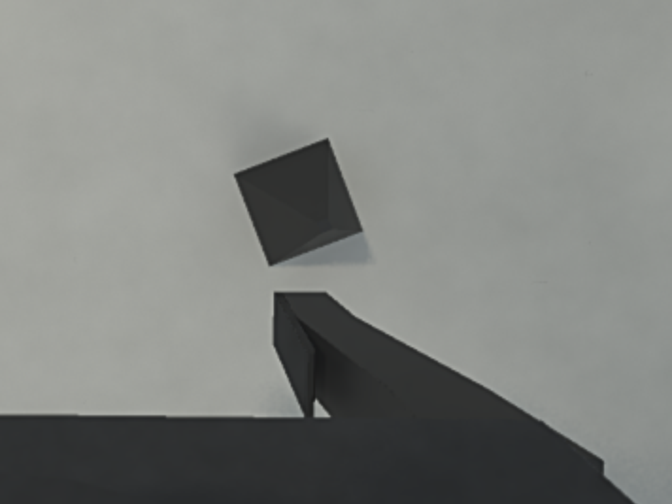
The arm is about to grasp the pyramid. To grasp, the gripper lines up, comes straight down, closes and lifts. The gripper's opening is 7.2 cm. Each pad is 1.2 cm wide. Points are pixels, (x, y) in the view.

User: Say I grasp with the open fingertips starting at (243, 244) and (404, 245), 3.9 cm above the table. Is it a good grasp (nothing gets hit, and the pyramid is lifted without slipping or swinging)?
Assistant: No
